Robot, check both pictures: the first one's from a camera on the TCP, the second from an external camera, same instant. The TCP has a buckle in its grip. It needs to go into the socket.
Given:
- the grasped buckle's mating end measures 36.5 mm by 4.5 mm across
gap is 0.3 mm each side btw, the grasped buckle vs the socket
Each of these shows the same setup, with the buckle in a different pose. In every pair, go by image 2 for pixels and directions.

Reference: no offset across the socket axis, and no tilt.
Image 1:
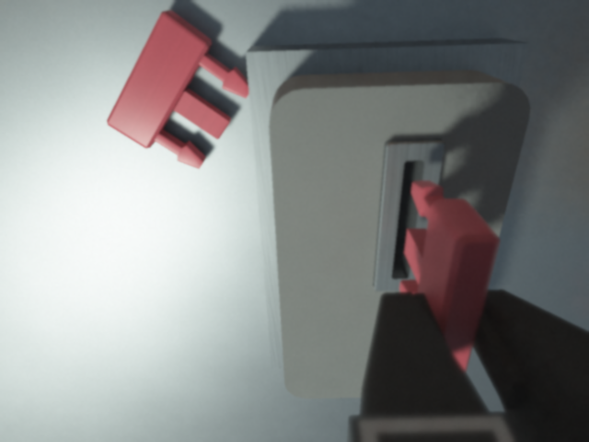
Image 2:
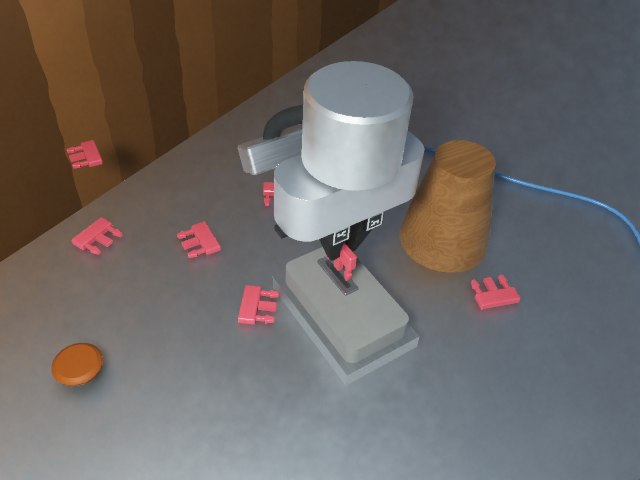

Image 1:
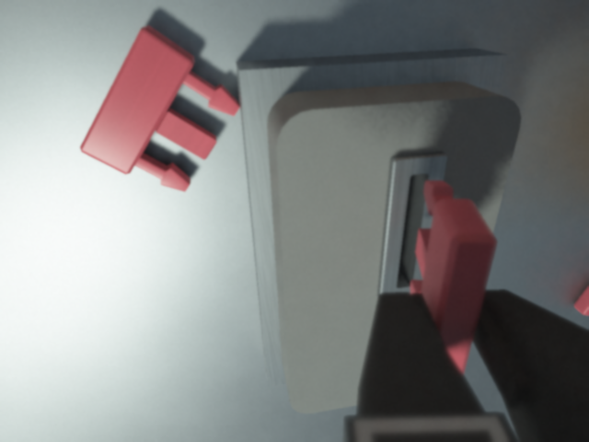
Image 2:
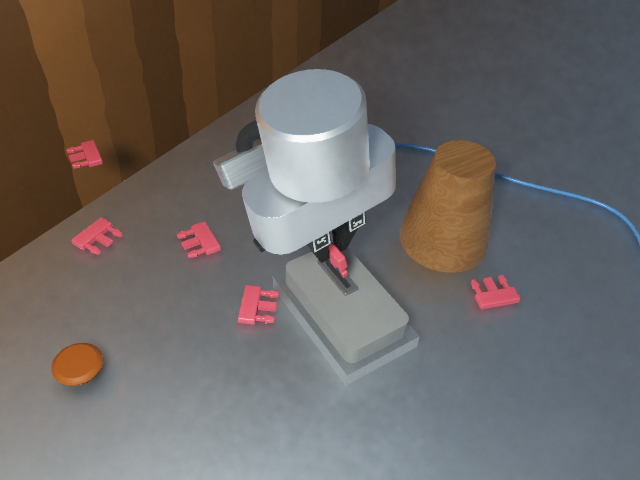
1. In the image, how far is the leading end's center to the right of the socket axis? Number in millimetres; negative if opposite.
-2.6
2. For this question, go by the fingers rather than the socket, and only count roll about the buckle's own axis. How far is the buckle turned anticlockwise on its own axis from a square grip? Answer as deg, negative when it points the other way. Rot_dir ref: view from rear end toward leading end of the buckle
0
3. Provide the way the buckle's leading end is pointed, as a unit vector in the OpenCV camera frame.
[0.20, 0.57, 0.80]
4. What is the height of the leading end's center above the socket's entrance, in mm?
8.4

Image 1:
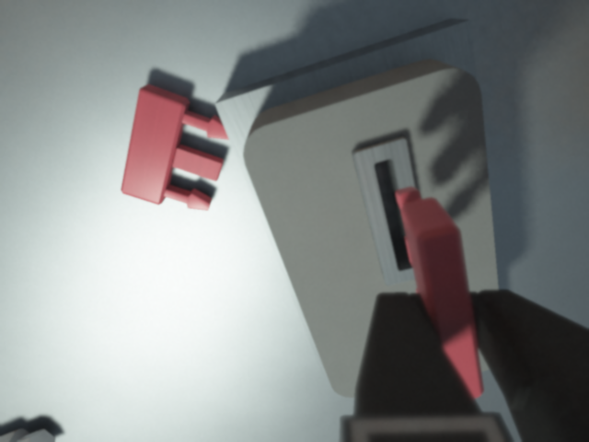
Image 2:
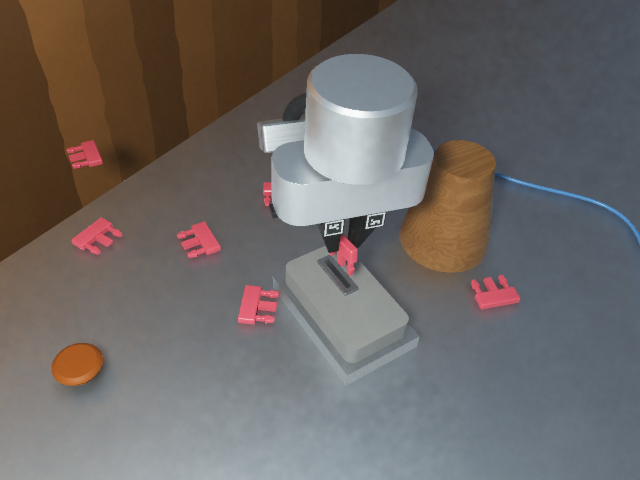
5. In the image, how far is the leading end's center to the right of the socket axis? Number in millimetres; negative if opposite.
2.4
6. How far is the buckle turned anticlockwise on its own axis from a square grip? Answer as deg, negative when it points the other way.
15
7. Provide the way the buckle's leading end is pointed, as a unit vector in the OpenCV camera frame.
[0.02, 0.73, 0.68]
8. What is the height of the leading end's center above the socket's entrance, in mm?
13.6

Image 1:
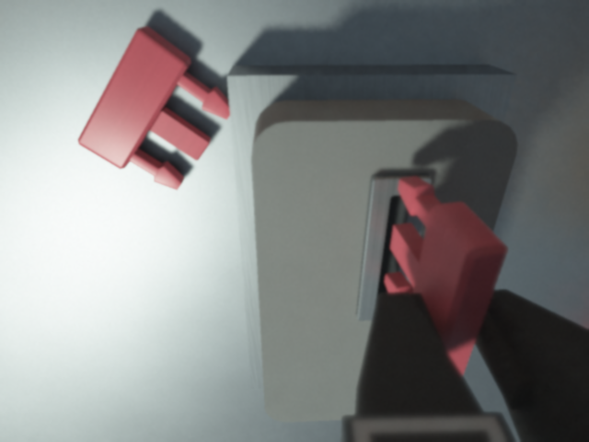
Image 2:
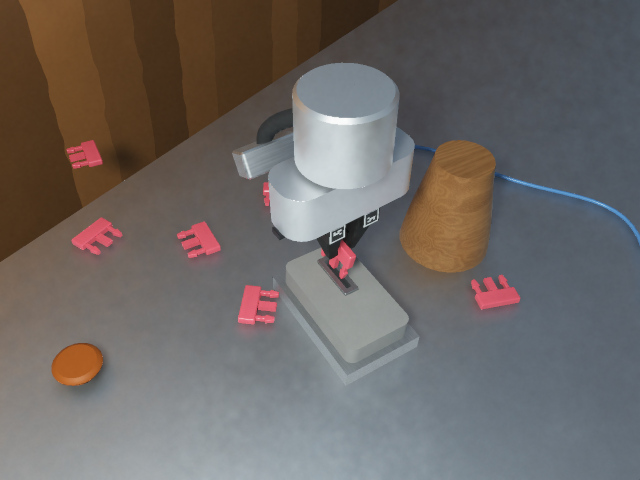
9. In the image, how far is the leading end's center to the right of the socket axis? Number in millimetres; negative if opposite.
-4.8
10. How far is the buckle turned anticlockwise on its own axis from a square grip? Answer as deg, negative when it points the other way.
0
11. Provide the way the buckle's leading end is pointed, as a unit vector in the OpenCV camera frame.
[-0.19, 0.69, 0.70]
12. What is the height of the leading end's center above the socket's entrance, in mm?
2.2

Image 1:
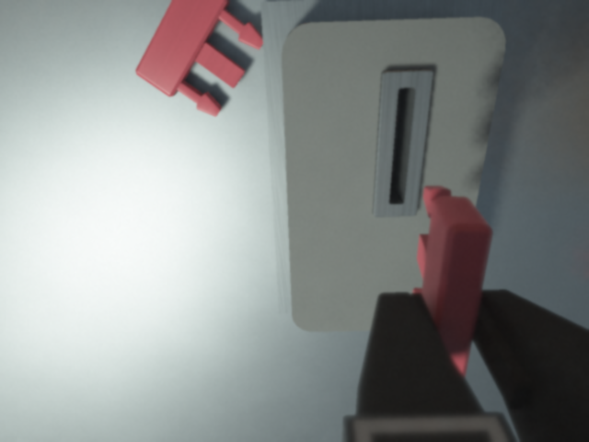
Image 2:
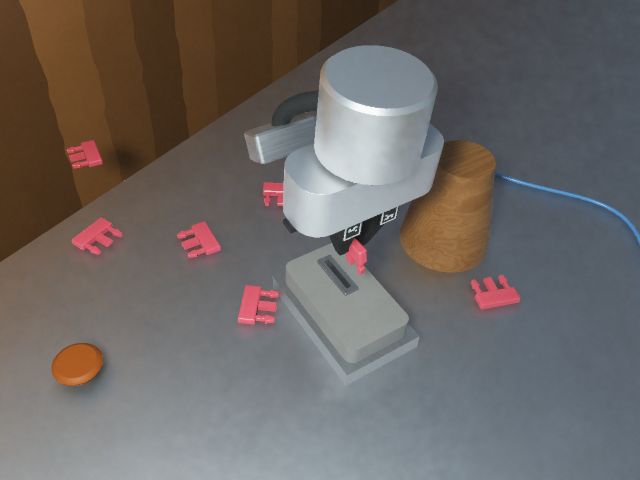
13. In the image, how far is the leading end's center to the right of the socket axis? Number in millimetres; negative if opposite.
10.6
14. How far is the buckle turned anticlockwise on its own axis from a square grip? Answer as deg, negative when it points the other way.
0
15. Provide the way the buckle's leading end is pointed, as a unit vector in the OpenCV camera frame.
[0.09, 0.66, 0.74]
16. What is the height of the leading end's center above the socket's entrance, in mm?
31.4

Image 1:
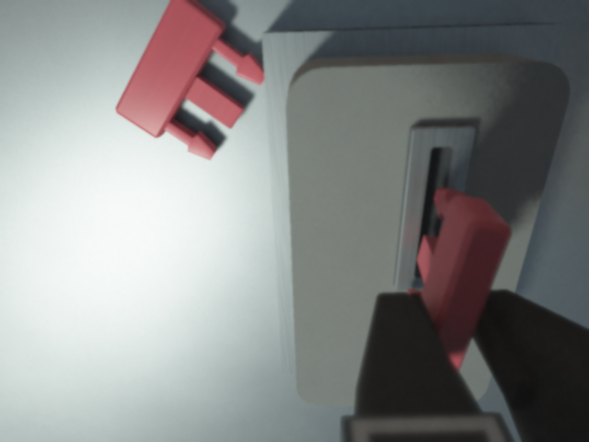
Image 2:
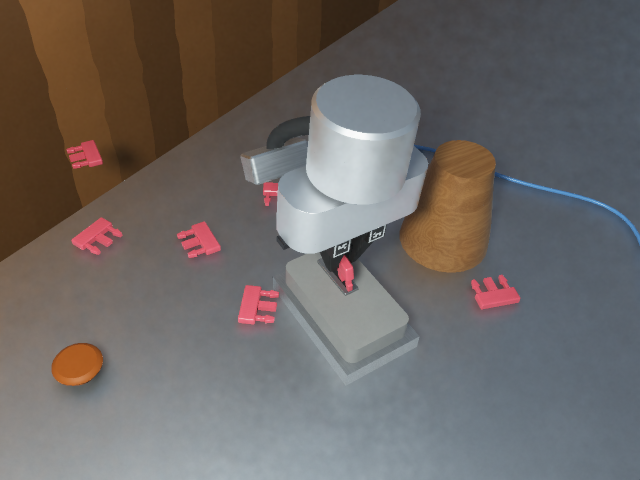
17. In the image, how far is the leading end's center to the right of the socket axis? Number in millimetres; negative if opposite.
4.8
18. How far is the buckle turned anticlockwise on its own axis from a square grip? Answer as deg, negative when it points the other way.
-10
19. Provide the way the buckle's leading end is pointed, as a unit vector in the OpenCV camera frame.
[0.10, 0.71, 0.70]
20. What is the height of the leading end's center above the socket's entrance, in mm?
1.8
